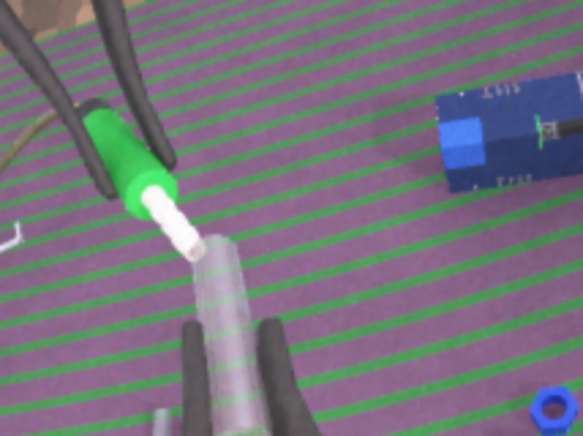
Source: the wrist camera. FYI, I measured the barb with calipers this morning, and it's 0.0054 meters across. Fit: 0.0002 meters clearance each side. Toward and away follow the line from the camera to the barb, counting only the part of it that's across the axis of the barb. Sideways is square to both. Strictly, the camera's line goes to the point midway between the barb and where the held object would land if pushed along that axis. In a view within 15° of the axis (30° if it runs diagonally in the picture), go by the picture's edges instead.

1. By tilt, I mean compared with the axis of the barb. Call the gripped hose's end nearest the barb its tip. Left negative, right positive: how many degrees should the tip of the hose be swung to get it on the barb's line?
-15.5°
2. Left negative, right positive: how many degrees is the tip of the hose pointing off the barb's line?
15.5°
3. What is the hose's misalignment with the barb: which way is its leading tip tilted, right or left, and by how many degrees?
Right, 15.5 degrees
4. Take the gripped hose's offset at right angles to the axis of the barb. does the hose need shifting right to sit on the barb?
no
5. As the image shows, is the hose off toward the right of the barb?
Yes
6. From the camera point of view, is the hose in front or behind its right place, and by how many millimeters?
Behind, 2.1 mm
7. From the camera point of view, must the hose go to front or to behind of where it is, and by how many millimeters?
To front, 2.1 mm
